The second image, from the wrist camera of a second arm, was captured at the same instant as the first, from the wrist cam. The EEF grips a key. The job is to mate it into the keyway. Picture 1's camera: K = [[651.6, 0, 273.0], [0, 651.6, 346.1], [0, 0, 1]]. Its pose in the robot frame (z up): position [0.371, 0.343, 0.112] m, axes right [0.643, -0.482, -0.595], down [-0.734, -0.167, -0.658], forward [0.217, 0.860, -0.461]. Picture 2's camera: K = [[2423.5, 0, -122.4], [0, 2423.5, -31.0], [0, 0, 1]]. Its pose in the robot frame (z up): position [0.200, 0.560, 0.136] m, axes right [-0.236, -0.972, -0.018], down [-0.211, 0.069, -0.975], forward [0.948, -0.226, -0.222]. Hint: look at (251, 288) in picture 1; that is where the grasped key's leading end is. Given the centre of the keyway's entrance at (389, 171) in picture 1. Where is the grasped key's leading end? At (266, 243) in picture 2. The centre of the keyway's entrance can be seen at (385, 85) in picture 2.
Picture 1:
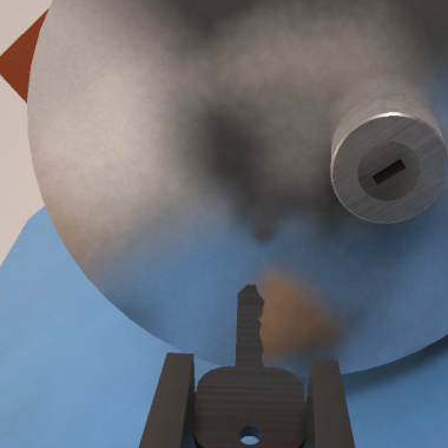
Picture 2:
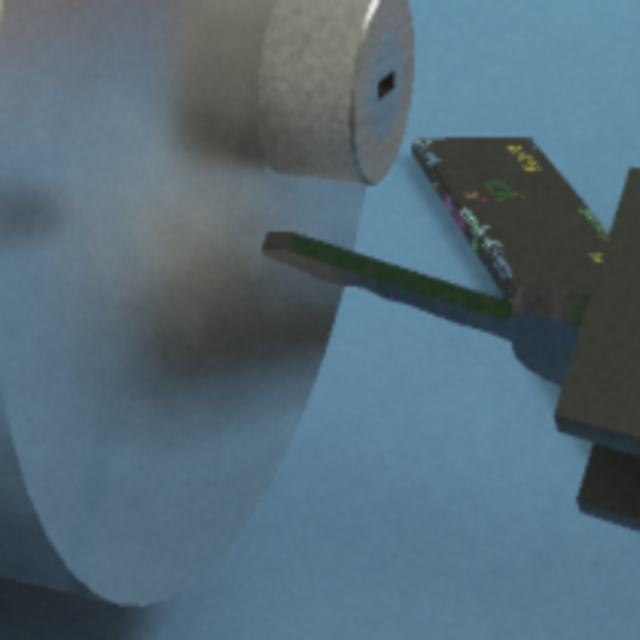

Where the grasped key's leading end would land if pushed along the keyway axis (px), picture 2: (262, 242)
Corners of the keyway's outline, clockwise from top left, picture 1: (371, 176), (400, 158), (406, 167), (377, 185)
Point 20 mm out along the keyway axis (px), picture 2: (568, 106)
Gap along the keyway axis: 0.4 mm
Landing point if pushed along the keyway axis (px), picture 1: (251, 287)
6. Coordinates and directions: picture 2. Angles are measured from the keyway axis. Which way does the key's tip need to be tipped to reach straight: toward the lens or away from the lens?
Away from the lens, by 3°.
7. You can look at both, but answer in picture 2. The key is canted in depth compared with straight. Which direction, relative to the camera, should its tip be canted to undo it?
Away from the camera
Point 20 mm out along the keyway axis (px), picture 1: (395, 220)
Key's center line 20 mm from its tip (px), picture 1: (250, 353)
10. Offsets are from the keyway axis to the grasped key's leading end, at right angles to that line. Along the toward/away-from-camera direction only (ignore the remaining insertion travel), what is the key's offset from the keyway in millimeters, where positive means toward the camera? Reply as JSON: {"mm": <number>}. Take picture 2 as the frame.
{"mm": 34.8}
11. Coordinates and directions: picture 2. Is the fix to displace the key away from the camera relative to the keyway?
Yes
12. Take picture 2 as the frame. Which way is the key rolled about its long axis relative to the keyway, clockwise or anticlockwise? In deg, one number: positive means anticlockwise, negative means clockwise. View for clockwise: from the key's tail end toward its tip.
-40
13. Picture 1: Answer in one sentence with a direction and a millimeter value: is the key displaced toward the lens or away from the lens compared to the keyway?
It is displaced 28.5 mm away from the lens.
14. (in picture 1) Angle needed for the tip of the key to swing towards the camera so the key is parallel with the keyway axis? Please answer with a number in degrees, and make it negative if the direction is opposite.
-8
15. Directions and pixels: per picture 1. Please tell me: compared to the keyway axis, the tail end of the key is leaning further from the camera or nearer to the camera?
Further
